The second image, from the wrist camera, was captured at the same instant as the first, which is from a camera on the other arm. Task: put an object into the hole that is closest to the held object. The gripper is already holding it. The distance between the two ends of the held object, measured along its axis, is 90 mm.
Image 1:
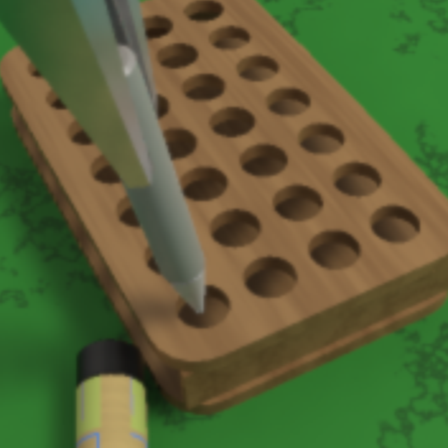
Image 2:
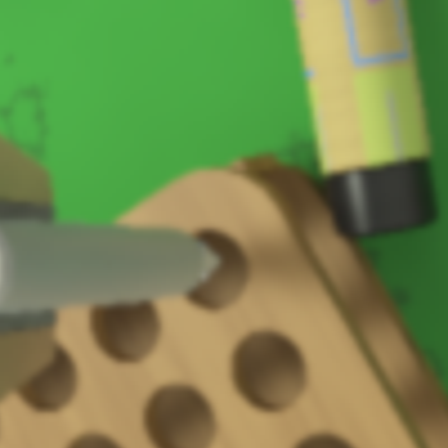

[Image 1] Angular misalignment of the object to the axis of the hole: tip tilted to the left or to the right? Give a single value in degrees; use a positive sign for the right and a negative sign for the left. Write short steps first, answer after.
Tip at [199, 309]
50 mm back along its center line: [155, 193]
If it were straight, that would be at [184, 171]
The difference has a component of 31.0 px to the left
At about 4.66 px/mm, that's 31.0 / 4.66 = 6.7 mm
Its tail end leans asin(6.7 / 50) = 8° that way, so its tip points to the right
=> 8
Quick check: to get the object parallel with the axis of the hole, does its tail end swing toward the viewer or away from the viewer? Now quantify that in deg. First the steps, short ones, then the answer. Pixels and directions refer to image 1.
Tip at [199, 309]
50 mm back along its center line: [155, 193]
If it were straight, that would be at [184, 171]
The difference has a component of 16.5 px toward the viewer
At about 3.26 px/mm, that's 16.5 / 3.26 = 5.1 mm
Its tail end leans asin(5.1 / 50) = 6° that way, so its tip points away from the viewer
=> 6° away
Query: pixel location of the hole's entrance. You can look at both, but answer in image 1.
[202, 306]
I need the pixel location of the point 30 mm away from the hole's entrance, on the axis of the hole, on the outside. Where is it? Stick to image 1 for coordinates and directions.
[194, 229]
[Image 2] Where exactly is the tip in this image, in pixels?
[212, 261]
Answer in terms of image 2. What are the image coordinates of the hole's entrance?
[210, 269]
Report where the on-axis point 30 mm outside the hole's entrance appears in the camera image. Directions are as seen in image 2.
[129, 295]
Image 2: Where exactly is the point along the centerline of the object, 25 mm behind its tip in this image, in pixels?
[163, 262]
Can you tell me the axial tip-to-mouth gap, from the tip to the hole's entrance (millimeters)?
0.3
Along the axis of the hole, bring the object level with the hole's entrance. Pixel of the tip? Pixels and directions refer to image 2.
[213, 261]
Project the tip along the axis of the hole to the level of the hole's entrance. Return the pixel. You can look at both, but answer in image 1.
[199, 310]
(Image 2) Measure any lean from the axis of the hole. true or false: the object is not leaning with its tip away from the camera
false
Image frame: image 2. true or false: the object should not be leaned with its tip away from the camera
true
